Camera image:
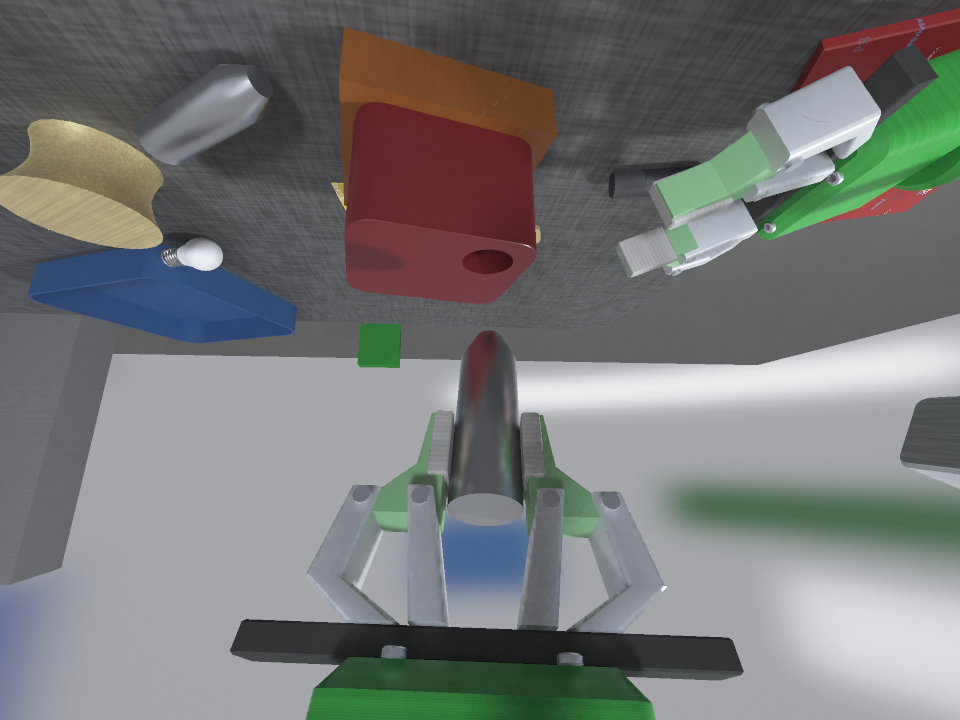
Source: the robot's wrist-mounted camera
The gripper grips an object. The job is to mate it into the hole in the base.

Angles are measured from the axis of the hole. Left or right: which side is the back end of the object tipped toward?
Left
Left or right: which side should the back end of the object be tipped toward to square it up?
Right
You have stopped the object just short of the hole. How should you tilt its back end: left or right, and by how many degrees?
Right, 2°
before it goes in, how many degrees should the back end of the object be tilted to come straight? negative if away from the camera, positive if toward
-32°
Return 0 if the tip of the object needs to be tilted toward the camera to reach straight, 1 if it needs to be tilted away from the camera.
0
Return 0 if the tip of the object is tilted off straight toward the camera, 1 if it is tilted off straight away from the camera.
1
